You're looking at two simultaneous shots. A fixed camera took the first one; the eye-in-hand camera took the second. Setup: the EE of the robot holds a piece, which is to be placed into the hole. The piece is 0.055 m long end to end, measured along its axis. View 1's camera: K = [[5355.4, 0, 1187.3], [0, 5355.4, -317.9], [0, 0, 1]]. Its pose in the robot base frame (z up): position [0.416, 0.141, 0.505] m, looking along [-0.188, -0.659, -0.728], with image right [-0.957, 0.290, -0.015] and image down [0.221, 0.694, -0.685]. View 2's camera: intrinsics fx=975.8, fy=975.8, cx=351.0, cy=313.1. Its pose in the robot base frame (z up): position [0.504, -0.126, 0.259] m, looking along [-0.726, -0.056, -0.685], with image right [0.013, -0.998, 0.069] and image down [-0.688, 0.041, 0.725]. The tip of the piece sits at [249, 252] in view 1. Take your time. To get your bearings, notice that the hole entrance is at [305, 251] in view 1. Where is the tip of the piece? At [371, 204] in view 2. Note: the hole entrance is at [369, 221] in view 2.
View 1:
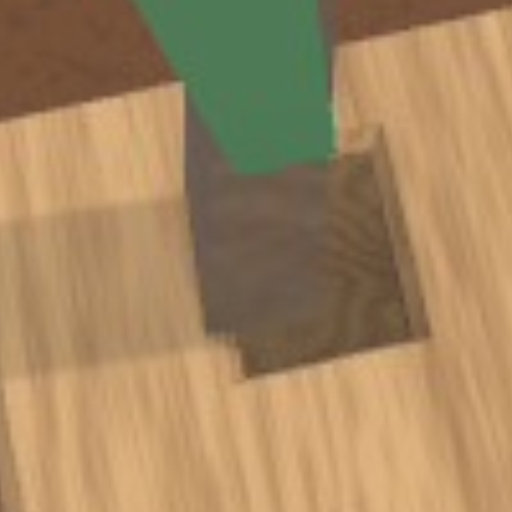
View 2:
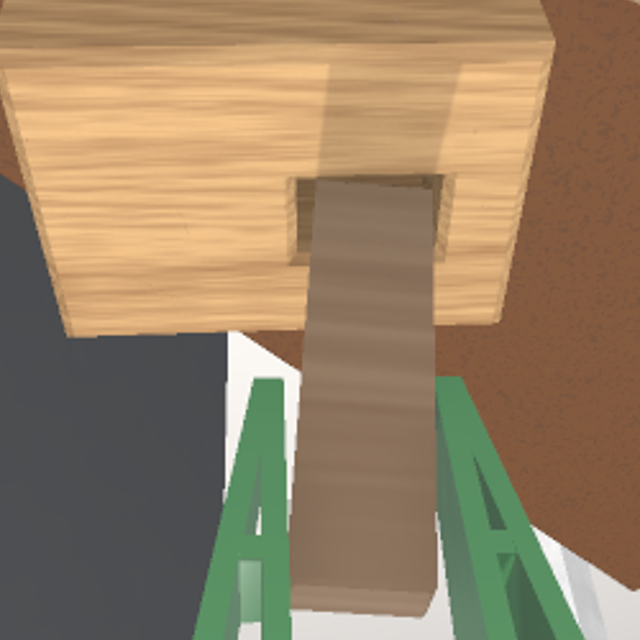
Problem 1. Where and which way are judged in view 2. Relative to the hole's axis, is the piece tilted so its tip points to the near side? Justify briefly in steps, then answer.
If it were straight, the piece would be seen about 41° from end-on
It's seen about 49° from end-on
Its rear end leans 49 - 41 = 8° to the far side, so its tip points to the near side
=> yes
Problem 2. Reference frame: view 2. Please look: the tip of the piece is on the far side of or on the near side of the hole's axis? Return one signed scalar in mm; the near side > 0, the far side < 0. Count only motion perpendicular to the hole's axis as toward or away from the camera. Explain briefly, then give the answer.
View 2: tip at [371, 204], hole at [369, 221]
View 1: tip at [249, 252], hole at [305, 251]
Let g be the gap along the axis, d the offset away from view 2's camera, and s the offset to the right in view 2
s ≈ 0.7 mm
In view 2 it looks -2.3 mm out along the axis: 0.66 g + 0.75 d = -2.3
In view 1 it looks -4.4 mm across the axis (right is positive): 0.99 d - 0.13 s = -4.4
Solving: g = 1.5 mm, d = -4.4 mm
=> 4.4
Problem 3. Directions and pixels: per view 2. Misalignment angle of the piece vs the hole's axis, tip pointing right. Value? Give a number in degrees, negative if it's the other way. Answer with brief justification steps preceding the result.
Tip at [371, 204]
50 mm back along its center line: [359, 554]
If it were straight, that would be at [412, 521]
The difference has a component of 57.7 px left
At about 9.52 px/mm, that's 57.7 / 9.52 = 6.1 mm
Its rear end leans asin(6.1 / 50) = 7° that way, so its tip points right
=> 7
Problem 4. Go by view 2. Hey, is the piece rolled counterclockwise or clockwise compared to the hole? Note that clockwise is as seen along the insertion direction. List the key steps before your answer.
Across its tip, its midline runs from [318, 200] to [424, 208]
Matched to the hole, that would run from [318, 201] to [424, 206]
So it's rolled about 3° clockwise
=> clockwise
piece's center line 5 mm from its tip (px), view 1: [251, 217]
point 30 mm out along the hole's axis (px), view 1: [253, 16]
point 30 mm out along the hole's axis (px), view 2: [389, 385]
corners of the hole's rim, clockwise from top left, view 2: [296, 184], [445, 181], [436, 255], [297, 259]
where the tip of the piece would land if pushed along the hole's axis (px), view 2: [370, 197]
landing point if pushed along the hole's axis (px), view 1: [252, 263]
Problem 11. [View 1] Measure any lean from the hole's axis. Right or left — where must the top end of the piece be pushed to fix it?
It must be pushed to the left.
